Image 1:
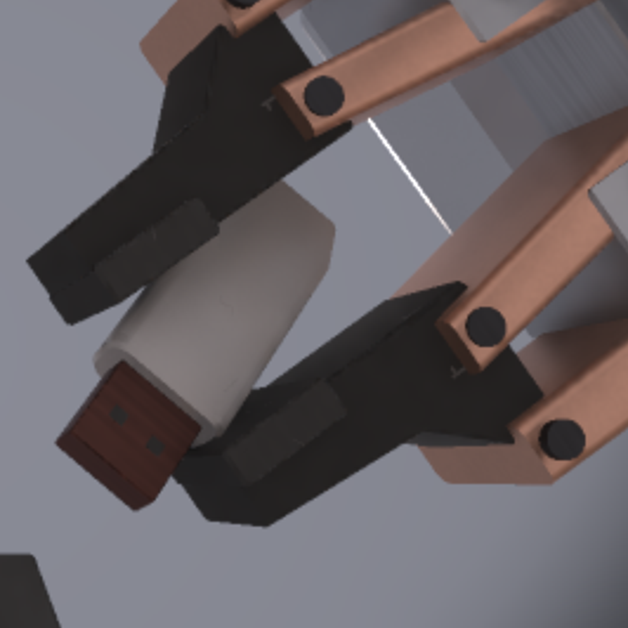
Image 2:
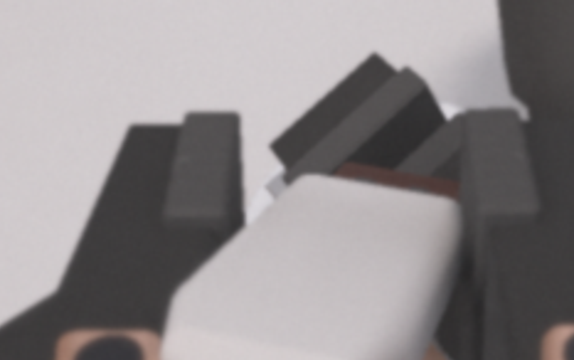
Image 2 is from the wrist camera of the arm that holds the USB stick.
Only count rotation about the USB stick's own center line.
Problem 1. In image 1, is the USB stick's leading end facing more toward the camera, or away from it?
Toward
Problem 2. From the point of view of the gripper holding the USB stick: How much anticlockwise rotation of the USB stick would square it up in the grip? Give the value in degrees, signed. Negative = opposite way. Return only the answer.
+7
